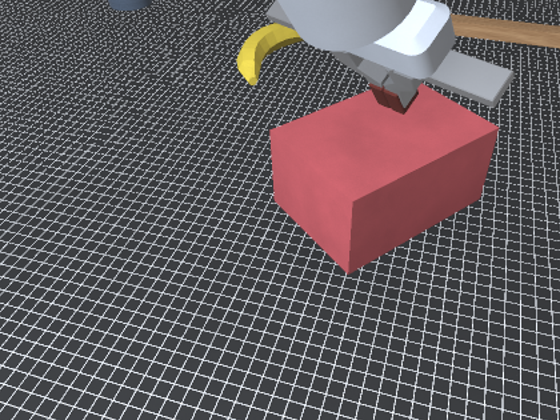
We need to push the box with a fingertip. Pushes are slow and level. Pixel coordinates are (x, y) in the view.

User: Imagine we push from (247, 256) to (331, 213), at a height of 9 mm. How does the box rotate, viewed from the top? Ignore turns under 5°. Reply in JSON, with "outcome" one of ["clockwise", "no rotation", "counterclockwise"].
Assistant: {"outcome": "no rotation"}
